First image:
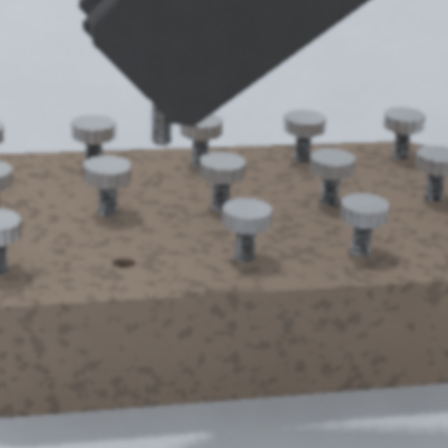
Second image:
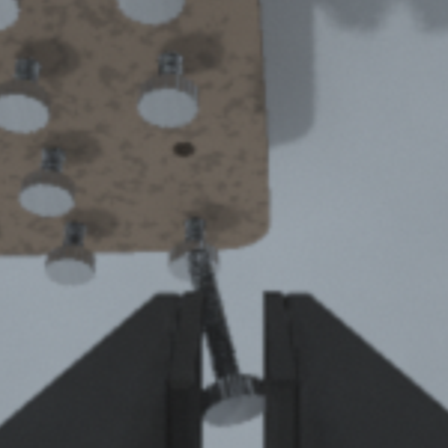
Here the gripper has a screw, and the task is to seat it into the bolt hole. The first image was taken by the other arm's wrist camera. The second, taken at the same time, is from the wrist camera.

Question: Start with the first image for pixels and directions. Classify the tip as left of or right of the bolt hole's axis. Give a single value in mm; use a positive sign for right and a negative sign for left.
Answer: 5.0
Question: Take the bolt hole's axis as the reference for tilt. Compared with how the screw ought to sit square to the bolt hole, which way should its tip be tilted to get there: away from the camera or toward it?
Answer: Toward it
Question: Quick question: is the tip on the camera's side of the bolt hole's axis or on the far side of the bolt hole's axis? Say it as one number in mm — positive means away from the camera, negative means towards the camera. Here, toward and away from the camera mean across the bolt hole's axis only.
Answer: -1.9
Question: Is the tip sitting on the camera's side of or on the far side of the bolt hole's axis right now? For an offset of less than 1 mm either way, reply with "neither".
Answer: camera's side
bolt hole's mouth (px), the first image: (124, 263)
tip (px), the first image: (161, 140)
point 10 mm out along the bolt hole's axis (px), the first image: (124, 198)
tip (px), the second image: (197, 253)
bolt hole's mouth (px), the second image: (183, 149)
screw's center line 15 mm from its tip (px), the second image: (225, 369)
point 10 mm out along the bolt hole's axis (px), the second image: (181, 210)
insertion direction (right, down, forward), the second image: [0.00, -0.71, 0.70]
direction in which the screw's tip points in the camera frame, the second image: [-0.23, -0.70, 0.68]
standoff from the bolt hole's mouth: 19.5 mm
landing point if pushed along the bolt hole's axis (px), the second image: (200, 127)
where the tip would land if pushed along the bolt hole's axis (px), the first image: (159, 269)
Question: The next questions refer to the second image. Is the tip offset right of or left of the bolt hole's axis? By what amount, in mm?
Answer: right, 2.1 mm
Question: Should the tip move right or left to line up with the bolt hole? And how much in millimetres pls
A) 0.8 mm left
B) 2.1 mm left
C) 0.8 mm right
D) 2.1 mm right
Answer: B
